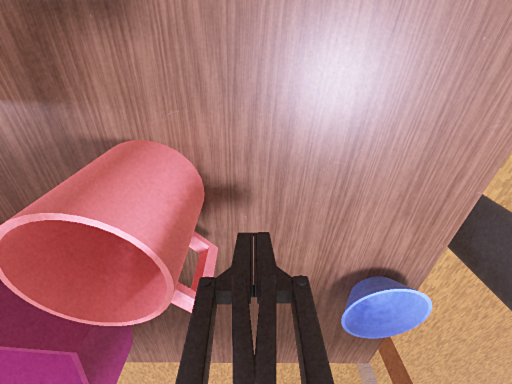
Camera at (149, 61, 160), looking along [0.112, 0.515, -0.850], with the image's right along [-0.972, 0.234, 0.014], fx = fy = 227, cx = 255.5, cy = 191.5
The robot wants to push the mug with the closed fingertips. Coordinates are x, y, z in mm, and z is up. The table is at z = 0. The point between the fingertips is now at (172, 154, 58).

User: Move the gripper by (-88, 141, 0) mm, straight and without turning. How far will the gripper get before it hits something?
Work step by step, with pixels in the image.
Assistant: Path of the gripper's tip: (253, 238) to (390, 335)
Height above the table: 58 mm to 58 mm
Nothing is in the way.
Answer: All the way

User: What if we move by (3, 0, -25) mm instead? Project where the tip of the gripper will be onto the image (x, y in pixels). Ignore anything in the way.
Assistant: (248, 214)

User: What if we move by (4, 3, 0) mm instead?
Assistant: (248, 243)

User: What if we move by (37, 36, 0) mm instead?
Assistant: (214, 285)

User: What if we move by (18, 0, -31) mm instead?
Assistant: (229, 212)
